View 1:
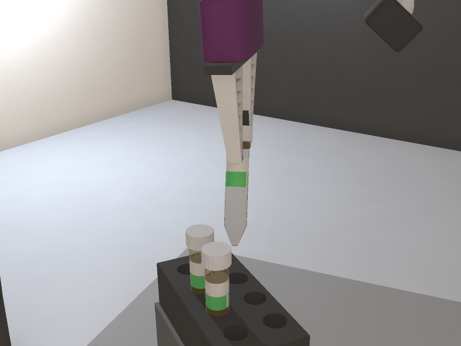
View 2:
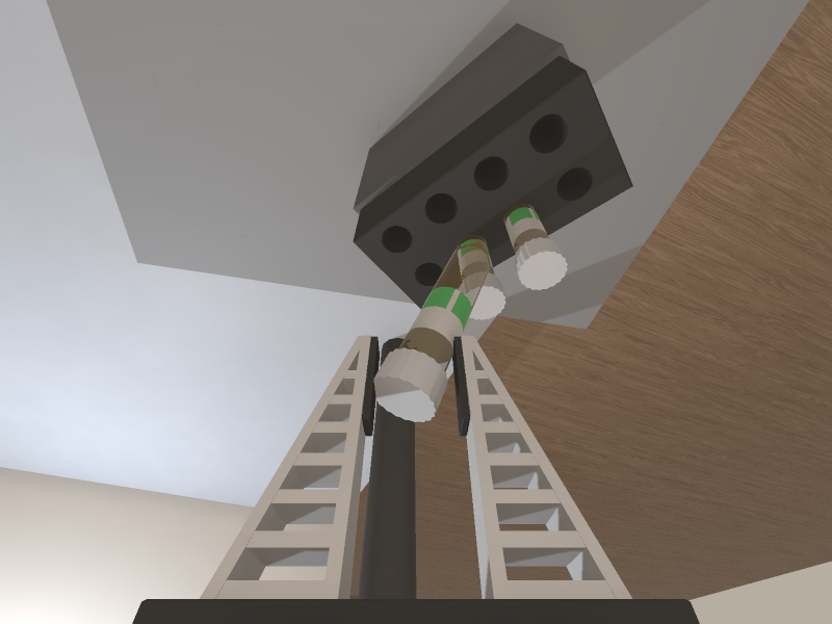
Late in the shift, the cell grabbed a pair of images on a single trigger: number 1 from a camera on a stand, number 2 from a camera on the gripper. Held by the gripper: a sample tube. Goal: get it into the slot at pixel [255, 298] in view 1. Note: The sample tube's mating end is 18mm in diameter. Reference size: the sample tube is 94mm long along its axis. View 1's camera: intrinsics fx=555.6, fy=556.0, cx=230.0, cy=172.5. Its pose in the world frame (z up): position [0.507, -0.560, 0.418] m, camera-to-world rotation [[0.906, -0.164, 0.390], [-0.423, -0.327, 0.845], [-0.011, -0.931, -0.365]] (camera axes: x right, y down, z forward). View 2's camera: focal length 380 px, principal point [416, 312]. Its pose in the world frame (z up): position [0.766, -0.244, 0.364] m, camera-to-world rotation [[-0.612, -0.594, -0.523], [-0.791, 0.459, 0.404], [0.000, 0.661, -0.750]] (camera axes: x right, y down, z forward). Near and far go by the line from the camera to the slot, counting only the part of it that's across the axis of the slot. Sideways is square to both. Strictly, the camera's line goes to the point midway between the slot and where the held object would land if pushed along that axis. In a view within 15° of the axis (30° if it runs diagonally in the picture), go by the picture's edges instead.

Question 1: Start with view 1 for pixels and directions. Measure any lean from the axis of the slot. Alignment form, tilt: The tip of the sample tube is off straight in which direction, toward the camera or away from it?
The tip is off straight by 22° toward the camera.
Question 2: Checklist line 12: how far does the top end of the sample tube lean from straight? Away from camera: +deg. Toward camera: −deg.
22°
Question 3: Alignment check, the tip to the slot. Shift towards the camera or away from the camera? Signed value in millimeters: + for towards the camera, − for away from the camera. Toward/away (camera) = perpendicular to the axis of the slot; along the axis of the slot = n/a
12.5
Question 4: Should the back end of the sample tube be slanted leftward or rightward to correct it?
It should be slanted leftward.
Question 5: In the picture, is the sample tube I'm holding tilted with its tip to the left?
Yes
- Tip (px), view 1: [234, 245]
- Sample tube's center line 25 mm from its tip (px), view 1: [235, 214]
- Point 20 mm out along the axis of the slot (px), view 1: [255, 276]
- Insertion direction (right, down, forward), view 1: [0.01, 0.93, 0.37]
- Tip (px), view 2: [479, 243]
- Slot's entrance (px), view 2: [491, 174]
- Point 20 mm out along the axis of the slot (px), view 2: [497, 190]
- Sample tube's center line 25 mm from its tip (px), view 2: [465, 273]
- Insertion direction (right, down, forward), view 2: [0.00, -0.66, 0.75]
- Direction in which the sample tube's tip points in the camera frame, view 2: [0.37, -0.64, 0.67]
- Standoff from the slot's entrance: 40.1 mm
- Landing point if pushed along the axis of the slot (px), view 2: [470, 206]
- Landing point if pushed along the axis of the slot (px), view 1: [235, 289]
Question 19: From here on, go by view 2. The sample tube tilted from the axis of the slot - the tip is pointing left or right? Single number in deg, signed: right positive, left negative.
21
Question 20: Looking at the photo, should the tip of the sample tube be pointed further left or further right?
It should be pointed further left.
